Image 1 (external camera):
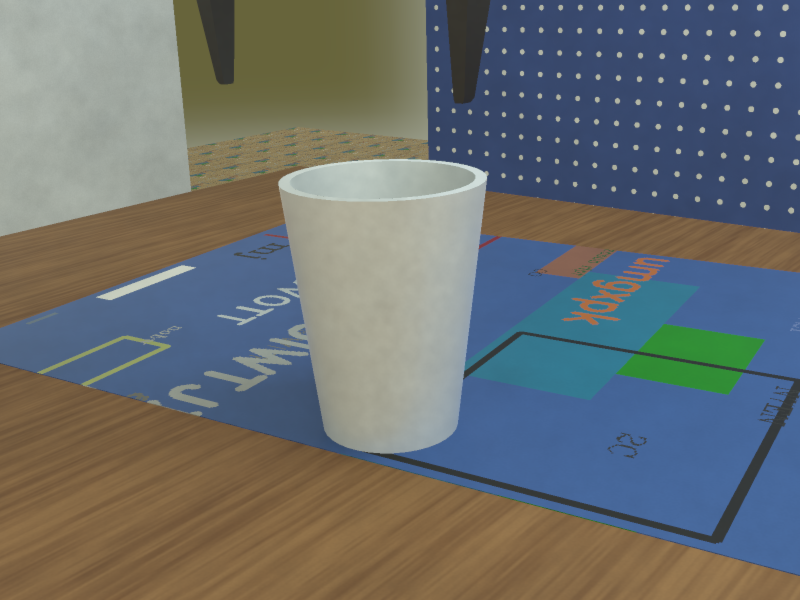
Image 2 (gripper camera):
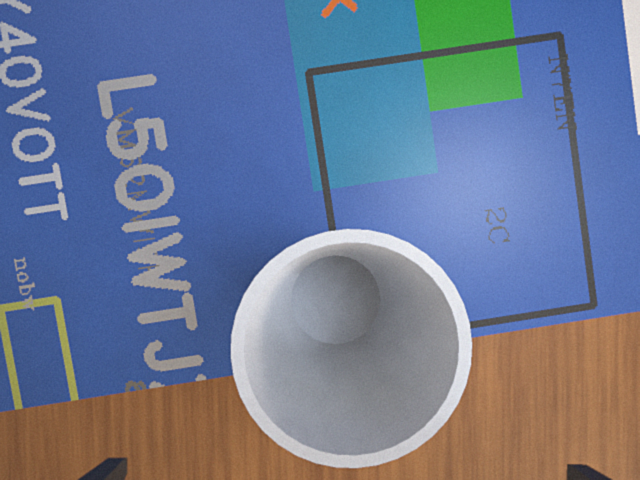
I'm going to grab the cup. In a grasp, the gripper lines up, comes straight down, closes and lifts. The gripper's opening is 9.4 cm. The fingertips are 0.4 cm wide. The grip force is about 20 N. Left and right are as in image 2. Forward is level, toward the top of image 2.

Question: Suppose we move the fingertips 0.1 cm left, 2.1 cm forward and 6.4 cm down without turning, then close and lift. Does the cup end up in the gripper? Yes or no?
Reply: Yes

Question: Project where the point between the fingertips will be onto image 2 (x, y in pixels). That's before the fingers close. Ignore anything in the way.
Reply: (331, 311)

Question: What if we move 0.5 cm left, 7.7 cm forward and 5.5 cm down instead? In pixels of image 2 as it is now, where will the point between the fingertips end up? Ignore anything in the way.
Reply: (319, 144)

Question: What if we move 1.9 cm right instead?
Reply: (439, 467)
